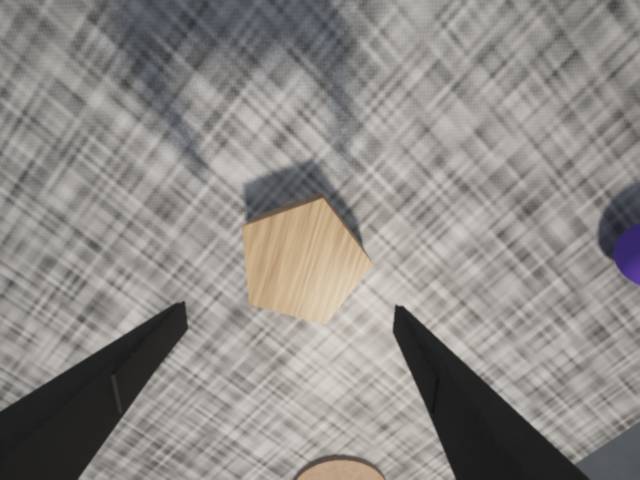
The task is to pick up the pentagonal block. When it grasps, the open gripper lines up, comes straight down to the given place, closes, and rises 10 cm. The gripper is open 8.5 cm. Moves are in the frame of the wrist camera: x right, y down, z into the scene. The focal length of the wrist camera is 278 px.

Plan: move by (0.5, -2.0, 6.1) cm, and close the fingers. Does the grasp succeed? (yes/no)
yes

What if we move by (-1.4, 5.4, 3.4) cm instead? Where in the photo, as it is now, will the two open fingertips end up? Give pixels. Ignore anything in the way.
(191, 399) and (350, 401)

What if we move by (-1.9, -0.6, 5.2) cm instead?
(197, 282) and (339, 284)

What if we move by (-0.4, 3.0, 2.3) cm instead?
(200, 363) and (373, 365)

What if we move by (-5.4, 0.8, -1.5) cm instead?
(14, 349) and (254, 352)
